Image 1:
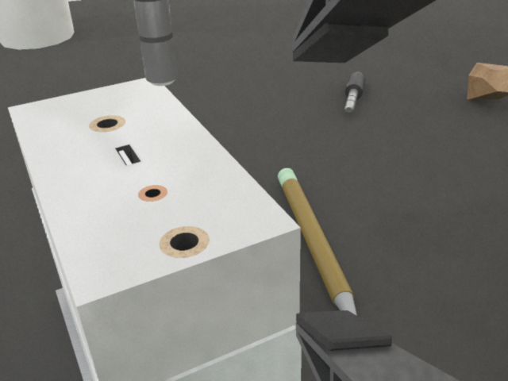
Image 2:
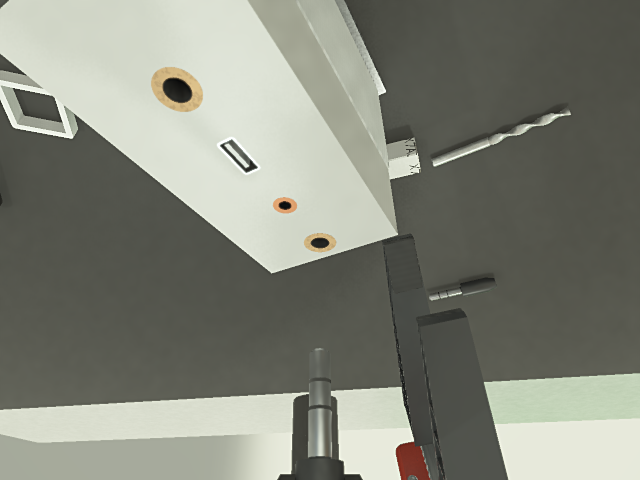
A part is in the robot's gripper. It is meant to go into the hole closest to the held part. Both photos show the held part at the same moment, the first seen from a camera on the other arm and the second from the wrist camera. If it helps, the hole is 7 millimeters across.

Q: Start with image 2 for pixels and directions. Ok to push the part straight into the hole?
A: Yes. It's lined up and straight, so push it straight in.
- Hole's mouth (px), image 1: (184, 241)
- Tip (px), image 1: (162, 81)
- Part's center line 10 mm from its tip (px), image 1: (155, 32)
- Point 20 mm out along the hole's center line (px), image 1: (174, 171)
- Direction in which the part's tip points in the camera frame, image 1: [0.03, 0.82, 0.57]
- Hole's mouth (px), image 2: (320, 242)
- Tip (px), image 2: (320, 350)
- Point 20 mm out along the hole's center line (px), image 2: (320, 290)
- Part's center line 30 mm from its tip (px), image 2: (320, 461)
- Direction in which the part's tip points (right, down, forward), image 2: [0.00, -0.80, 0.59]
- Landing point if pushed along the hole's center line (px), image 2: (320, 242)
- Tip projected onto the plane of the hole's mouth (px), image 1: (184, 241)
